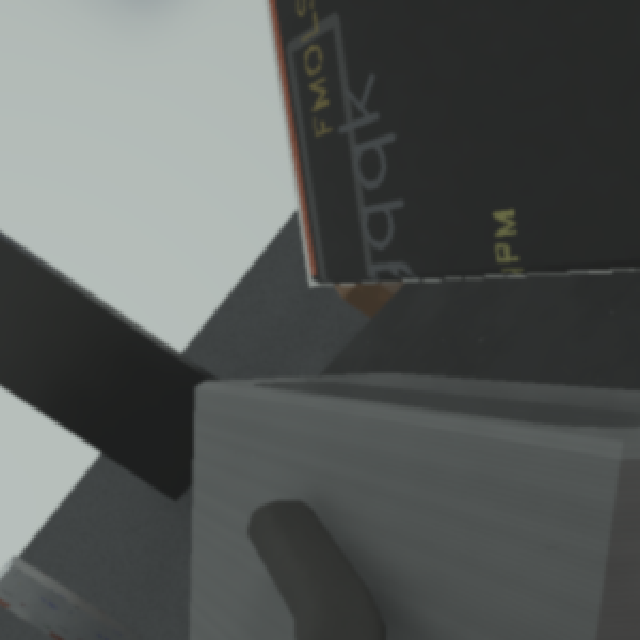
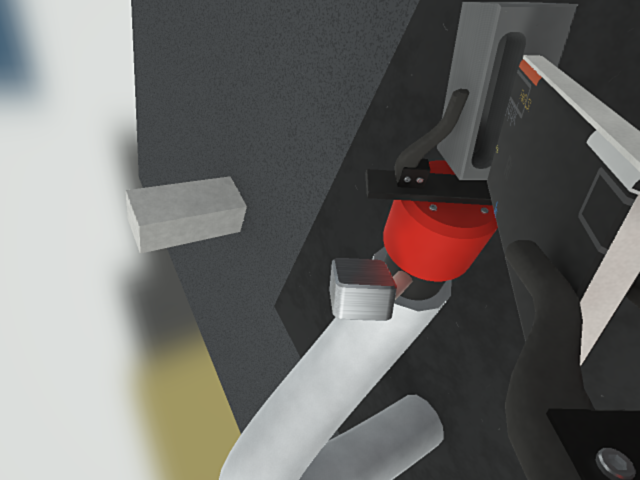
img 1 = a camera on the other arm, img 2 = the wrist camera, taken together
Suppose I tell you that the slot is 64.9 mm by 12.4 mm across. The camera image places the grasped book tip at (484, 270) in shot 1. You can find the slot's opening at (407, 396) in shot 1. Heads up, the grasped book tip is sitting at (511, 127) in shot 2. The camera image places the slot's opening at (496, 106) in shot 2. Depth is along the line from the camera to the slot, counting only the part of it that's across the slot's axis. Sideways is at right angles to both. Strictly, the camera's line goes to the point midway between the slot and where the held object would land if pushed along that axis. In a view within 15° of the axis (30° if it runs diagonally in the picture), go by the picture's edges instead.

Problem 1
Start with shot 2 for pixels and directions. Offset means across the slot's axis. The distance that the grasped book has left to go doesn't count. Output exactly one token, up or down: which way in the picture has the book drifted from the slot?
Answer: down

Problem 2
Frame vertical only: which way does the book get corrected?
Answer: Toward the top

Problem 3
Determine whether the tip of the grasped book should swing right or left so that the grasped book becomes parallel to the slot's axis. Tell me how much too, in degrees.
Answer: Left, 13.4 deg

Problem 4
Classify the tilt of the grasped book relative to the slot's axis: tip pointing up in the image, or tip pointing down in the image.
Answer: Up

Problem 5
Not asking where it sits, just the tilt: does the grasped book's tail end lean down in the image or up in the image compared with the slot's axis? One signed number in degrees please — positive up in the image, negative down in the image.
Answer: -2.0
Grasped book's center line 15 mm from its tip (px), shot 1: (470, 123)
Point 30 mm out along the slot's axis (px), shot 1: (429, 123)
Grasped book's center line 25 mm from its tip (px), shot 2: (521, 146)
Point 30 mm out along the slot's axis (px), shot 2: (522, 124)
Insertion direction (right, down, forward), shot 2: [0.01, -0.54, 0.84]
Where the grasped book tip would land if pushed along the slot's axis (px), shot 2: (500, 119)
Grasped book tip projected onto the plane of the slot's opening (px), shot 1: (472, 399)
